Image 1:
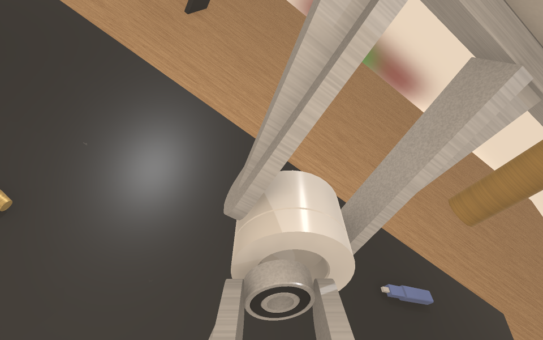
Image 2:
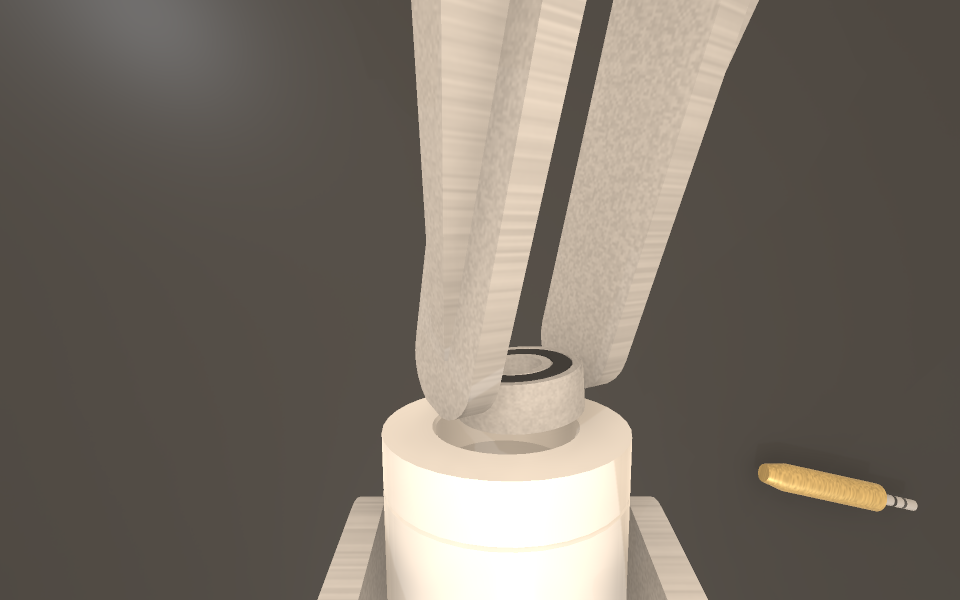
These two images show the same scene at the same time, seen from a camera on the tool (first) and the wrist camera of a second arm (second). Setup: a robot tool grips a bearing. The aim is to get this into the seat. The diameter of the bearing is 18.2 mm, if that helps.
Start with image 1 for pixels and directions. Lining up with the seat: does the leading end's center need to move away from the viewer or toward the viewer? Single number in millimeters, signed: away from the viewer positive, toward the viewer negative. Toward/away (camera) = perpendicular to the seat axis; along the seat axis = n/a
-1.6
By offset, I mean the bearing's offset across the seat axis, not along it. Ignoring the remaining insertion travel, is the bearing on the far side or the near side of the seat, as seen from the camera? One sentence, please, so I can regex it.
It is on the far side.
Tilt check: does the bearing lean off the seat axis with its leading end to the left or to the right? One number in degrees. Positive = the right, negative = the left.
-5
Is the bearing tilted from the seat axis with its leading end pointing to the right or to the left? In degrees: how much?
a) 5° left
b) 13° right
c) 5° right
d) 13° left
a
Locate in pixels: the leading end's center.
(277, 280)
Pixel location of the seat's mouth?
(292, 272)
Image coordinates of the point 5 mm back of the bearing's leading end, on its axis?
(279, 297)
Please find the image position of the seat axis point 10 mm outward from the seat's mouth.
(295, 309)
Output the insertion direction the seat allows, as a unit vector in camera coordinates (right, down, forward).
[-0.01, -0.61, 0.79]
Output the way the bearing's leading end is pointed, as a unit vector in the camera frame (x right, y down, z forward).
[-0.10, -0.61, 0.78]
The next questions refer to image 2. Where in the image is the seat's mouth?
(505, 423)
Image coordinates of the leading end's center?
(520, 406)
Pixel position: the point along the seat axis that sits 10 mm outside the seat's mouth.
(505, 351)
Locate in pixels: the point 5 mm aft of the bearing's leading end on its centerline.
(518, 373)
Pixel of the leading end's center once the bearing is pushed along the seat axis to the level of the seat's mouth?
(520, 413)
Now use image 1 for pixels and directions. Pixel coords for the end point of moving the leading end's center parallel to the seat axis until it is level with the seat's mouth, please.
(277, 277)
